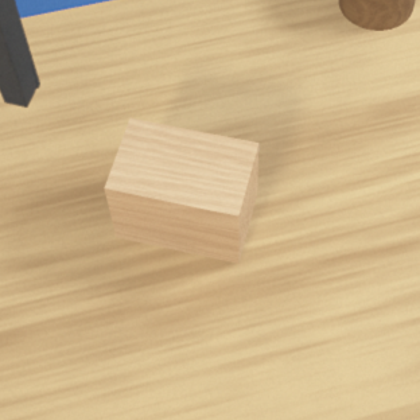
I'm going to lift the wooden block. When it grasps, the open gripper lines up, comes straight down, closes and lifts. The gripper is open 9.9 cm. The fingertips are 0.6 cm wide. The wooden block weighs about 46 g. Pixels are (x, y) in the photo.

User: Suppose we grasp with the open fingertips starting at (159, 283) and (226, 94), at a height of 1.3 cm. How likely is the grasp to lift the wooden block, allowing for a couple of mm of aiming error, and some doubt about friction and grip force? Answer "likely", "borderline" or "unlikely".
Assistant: likely
